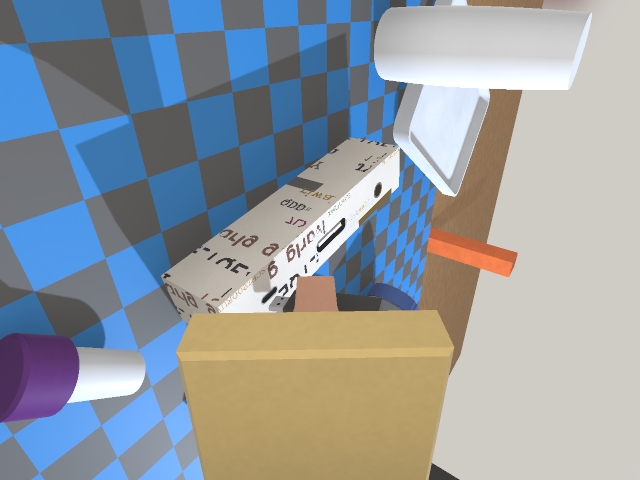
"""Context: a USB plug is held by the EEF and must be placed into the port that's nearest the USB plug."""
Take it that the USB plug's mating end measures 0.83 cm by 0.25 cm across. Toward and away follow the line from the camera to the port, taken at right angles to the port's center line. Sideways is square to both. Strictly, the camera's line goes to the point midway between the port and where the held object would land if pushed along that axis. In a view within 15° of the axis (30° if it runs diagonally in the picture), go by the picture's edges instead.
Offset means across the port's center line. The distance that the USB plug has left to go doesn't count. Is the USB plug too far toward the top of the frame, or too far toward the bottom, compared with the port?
Too far toward the bottom

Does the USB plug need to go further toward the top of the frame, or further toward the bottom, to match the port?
Further toward the top

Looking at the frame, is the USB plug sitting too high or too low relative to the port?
Too low

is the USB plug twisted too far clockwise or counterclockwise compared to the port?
clockwise

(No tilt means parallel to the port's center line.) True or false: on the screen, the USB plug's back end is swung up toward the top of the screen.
True

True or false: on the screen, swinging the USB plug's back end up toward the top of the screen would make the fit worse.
True

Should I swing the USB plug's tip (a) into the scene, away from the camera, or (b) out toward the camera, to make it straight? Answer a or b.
a
